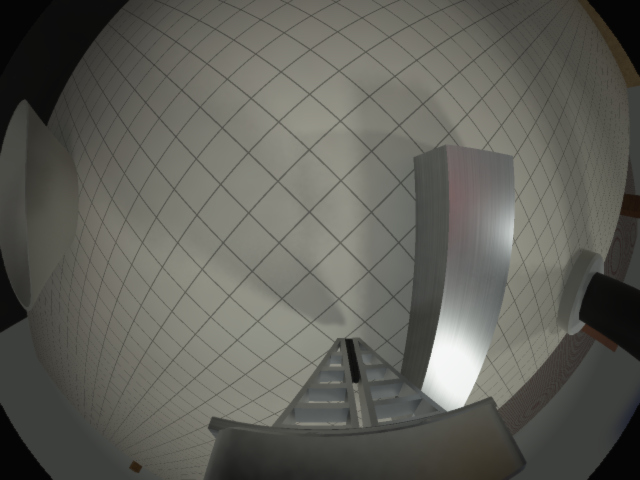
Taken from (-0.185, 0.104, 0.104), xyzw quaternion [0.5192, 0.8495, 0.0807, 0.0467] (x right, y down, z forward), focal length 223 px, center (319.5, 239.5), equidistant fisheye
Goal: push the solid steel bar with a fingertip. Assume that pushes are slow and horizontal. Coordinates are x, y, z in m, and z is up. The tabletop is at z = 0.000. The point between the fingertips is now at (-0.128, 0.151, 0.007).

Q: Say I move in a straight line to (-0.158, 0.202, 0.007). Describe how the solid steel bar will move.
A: It slides along with almost no turn.

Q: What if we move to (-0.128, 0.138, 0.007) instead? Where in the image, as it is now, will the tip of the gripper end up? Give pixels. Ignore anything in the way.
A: (327, 332)

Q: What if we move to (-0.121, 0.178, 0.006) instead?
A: (381, 361)

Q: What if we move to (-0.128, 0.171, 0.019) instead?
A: (383, 364)
